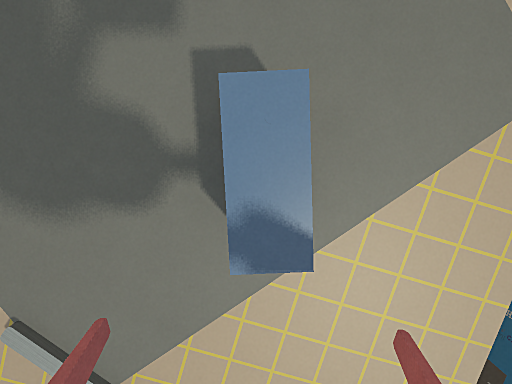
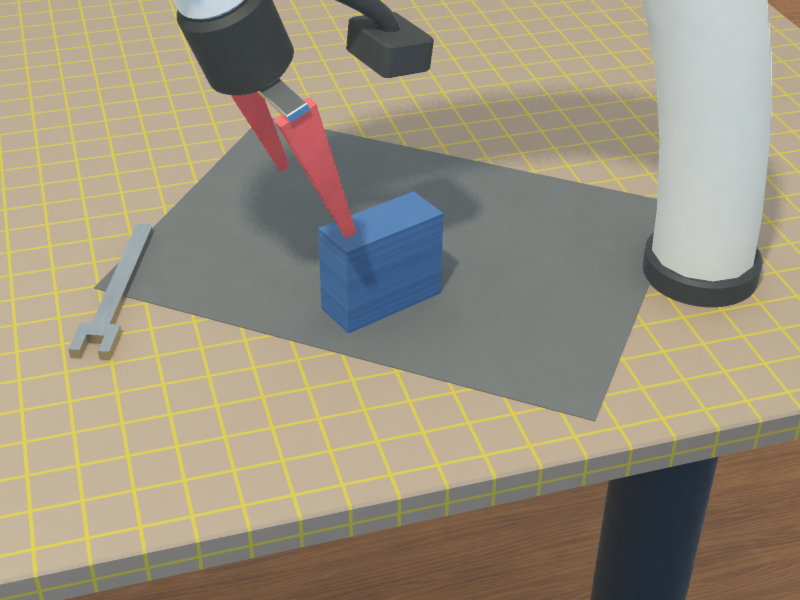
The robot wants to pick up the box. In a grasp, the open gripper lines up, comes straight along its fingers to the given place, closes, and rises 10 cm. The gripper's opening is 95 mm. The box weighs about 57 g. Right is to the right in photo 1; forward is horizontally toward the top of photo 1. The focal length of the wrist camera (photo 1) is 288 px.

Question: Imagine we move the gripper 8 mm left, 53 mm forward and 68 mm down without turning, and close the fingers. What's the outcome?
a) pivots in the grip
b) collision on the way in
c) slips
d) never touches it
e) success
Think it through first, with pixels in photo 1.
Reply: Open fingertips: (151, 162) and (326, 169)
Their height above the table: 37 mm
Way in: clear.
The fingers overlap it by 40 mm from their tips.
Width at the pads: 36 mm
Once gripped, the pads press on it head-on.
Weight: about 57 g
Center of mass: (265, 172)
The pads can hold that.
Answer: e

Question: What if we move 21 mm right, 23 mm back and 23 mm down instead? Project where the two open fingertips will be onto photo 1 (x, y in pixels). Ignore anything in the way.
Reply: (189, 346) and (416, 355)

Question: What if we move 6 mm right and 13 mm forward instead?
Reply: (126, 288) and (417, 299)

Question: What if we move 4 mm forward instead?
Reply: (108, 314) and (395, 325)

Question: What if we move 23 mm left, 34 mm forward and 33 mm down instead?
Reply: (90, 207) and (310, 215)

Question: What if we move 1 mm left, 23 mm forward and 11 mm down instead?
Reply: (117, 247) and (382, 257)

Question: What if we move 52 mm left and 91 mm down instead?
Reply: (101, 244) and (248, 249)

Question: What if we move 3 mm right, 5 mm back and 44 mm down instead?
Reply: (161, 283) and (357, 291)

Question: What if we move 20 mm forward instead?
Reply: (105, 267) and (398, 278)
